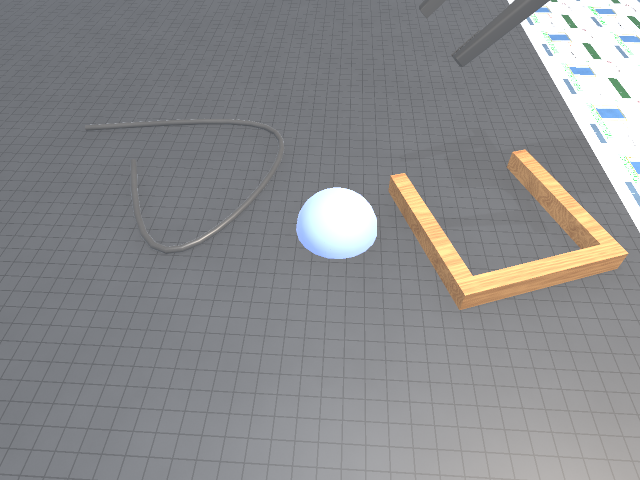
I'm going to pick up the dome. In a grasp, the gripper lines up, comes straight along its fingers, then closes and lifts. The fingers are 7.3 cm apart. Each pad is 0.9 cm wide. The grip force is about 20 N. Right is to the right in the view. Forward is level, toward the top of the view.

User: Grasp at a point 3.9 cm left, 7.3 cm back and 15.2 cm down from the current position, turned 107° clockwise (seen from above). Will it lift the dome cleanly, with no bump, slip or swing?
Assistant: No
